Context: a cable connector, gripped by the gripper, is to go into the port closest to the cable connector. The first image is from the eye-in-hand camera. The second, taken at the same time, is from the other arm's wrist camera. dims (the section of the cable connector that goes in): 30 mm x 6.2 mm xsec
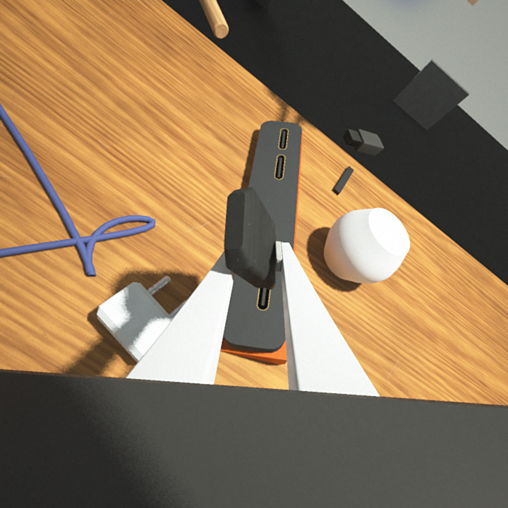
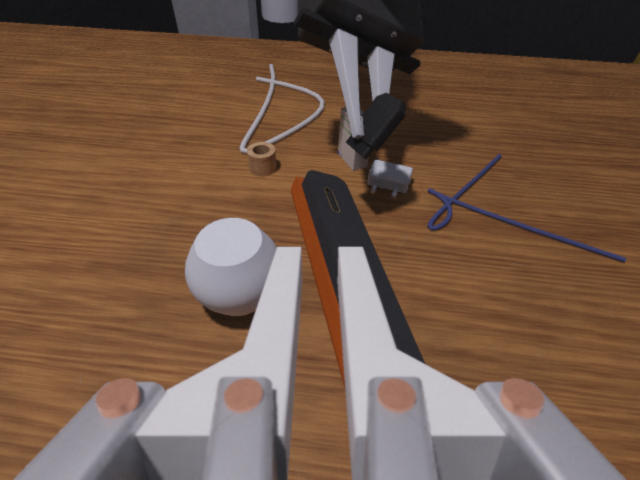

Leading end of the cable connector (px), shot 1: (270, 260)
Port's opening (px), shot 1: (264, 287)
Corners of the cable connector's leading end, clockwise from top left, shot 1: (264, 233), (276, 232), (276, 289), (263, 289)
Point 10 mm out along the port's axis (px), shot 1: (265, 281)
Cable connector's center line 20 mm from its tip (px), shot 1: (258, 246)
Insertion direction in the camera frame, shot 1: [-0.02, 0.51, 0.86]
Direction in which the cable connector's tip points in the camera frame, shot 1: [0.32, 0.32, 0.89]
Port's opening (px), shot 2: (331, 199)
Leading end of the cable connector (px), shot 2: (355, 150)
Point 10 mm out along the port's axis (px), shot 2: (337, 190)
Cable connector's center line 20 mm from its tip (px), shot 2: (372, 129)
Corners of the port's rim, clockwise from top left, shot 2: (324, 187), (331, 189), (340, 212), (332, 210)
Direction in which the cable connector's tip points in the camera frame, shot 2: [-0.61, 0.75, 0.26]
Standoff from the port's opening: 45.1 mm
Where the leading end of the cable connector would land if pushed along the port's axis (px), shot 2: (329, 195)
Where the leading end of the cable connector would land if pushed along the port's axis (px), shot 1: (265, 294)

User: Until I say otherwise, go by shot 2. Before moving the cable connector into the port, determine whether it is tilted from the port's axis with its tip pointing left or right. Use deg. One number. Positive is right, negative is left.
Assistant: -8

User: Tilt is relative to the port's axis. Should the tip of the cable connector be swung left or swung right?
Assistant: It should be swung right.

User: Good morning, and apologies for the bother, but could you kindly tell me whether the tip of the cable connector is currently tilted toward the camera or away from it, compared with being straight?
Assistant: Toward

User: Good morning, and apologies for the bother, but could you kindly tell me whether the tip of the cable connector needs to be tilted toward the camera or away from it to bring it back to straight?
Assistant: Away

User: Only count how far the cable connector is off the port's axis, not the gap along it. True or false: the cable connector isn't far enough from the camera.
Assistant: False

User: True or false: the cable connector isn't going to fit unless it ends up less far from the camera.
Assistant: True

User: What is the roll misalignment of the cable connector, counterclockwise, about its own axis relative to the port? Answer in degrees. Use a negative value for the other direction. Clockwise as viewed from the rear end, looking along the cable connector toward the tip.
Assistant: 4

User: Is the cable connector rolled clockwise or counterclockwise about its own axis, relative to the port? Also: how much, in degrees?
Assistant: 4 degrees counterclockwise

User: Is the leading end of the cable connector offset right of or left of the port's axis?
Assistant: Left

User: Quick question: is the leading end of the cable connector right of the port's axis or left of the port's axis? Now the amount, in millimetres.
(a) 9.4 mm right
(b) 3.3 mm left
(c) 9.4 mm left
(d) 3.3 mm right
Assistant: b
